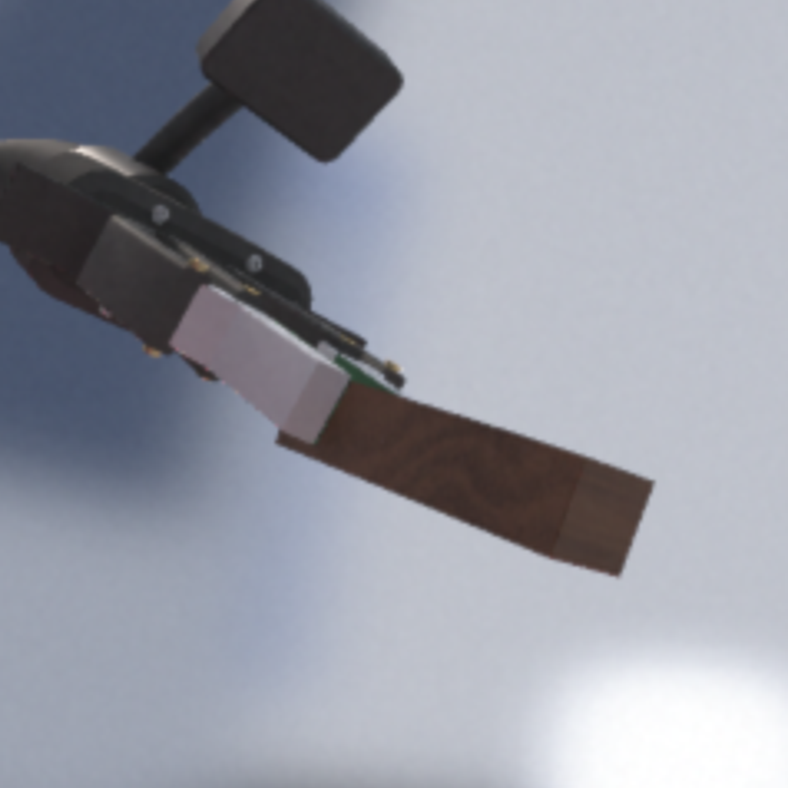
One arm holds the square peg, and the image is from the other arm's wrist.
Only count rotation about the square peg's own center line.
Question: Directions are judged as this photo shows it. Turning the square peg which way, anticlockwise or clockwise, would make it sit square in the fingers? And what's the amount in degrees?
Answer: clockwise, 6°
